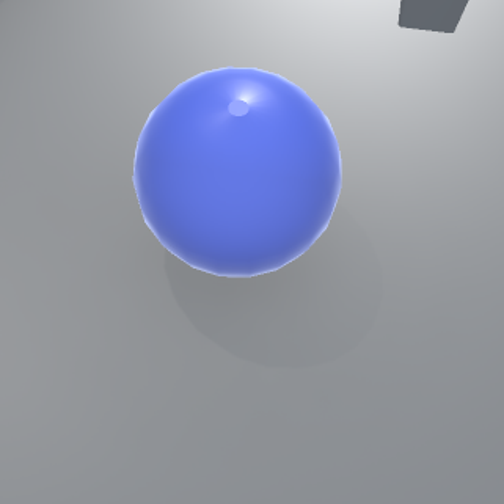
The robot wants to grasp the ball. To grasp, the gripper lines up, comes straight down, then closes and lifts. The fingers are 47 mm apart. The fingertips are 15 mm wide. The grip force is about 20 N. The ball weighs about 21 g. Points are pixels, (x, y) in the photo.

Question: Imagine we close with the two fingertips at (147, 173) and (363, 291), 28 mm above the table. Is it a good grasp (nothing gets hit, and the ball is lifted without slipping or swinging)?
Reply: No.
